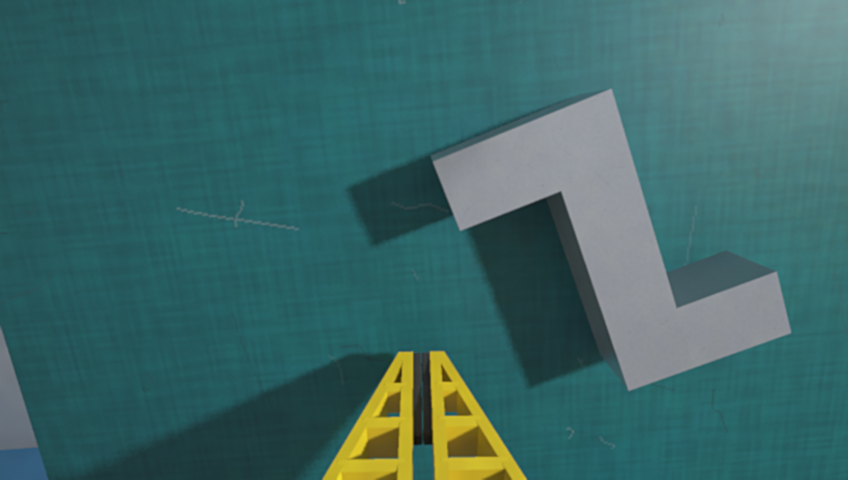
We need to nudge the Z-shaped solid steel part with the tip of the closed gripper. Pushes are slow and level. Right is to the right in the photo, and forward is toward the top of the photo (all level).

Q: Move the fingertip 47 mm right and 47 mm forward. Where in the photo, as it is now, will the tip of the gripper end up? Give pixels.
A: (599, 192)

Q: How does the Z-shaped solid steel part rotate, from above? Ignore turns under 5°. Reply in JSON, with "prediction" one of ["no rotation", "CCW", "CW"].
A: {"prediction": "CW"}
